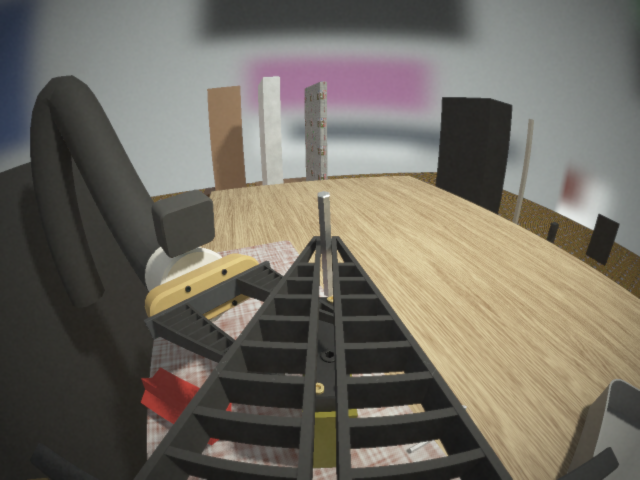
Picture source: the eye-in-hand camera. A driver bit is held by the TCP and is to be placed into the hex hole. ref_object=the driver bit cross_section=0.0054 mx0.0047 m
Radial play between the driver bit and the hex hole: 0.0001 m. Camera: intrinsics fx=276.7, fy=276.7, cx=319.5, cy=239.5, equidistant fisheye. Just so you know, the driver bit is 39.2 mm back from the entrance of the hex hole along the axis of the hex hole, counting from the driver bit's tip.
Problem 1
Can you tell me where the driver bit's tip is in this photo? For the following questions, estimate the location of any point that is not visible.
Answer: x=328, y=293
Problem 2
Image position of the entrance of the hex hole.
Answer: x=329, y=354
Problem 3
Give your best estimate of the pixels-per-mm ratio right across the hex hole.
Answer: 1.7
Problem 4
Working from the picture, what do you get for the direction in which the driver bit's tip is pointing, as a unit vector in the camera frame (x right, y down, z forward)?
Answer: [0.05, 0.81, 0.59]
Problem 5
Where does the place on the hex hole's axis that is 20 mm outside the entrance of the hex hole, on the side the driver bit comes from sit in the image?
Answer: x=330, y=330
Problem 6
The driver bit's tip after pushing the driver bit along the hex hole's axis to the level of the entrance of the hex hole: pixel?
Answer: x=328, y=345
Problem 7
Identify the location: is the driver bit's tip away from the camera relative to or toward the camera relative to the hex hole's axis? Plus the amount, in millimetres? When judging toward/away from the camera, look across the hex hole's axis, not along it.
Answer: 7.3 mm away
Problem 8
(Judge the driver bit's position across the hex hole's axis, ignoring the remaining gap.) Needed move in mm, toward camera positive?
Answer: 7.3 mm
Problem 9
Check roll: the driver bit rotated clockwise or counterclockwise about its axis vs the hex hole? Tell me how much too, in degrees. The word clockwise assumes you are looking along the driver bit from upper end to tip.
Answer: Hard to tell from this view: probably between 27.0° clockwise and 7.0° counterclockwise. I'd look again from closer, or from another side.
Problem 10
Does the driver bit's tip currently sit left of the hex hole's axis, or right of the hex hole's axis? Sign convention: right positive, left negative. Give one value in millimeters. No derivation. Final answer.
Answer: -1.0
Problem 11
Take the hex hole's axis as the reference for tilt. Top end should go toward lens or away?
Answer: away
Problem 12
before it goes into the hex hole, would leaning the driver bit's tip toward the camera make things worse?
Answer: no
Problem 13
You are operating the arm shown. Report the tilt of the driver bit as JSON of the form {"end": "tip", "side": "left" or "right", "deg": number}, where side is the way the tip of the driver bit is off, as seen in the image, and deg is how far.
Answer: {"end": "tip", "side": "right", "deg": 2.2}
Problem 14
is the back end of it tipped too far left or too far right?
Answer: left
